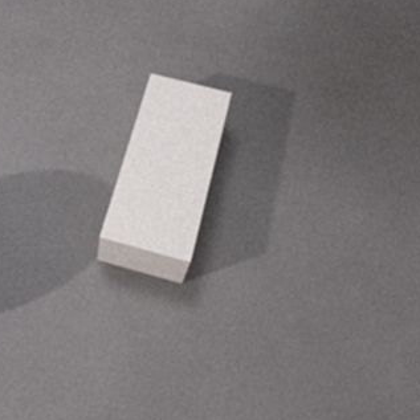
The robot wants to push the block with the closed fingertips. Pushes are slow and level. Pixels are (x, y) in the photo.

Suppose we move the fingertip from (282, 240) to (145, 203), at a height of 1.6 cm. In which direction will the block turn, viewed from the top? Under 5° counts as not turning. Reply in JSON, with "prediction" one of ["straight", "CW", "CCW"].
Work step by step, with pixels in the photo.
In the photo, it goes mostly left.
The center of mass is at (165, 174).
The push's line passes below the center of mass.
Pushing left, below the center of mass, turns it clockwise.
Answer: {"prediction": "CW"}
